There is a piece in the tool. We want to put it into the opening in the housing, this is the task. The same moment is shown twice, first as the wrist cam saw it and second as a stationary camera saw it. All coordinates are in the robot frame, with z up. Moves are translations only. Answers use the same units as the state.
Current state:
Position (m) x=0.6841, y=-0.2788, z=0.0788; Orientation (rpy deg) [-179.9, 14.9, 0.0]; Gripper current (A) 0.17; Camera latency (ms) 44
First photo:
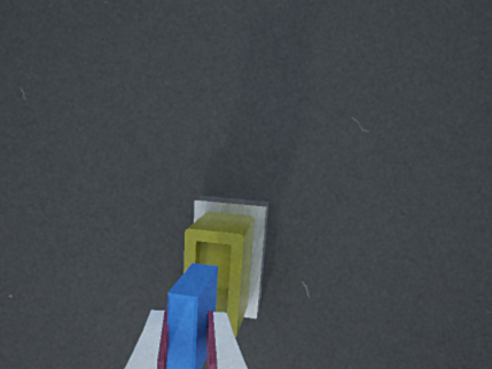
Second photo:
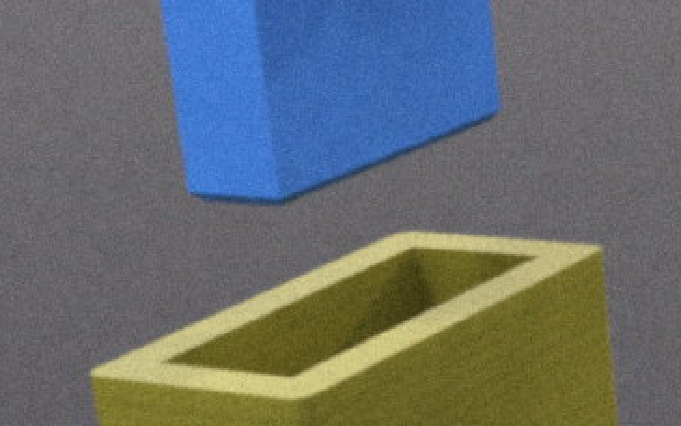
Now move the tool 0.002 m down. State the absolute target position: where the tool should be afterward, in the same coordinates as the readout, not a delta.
x=0.6841, y=-0.2788, z=0.0768
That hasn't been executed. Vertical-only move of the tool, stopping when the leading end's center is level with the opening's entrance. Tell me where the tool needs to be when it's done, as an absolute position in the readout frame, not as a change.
x=0.6841, y=-0.2788, z=0.0651
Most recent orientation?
[-179.9, 14.9, 0.0]
